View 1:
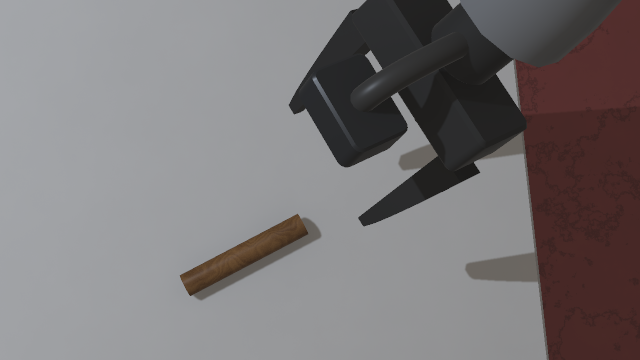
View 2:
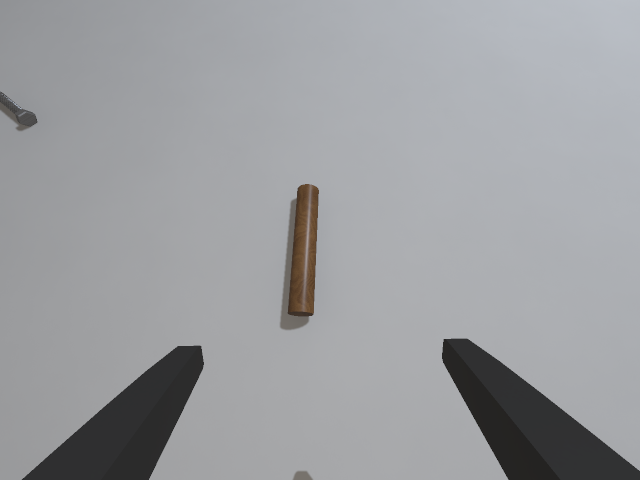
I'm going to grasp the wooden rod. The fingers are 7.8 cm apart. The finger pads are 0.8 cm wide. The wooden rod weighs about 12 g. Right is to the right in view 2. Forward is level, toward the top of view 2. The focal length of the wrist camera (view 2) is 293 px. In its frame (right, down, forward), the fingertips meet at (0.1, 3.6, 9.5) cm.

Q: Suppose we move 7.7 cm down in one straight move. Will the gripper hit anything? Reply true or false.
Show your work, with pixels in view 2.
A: Path of the gripper's tip: (322, 351) to (322, 361)
Height above the table: 9.7 cm to 2.0 cm
Nothing is in the way.
Answer: false
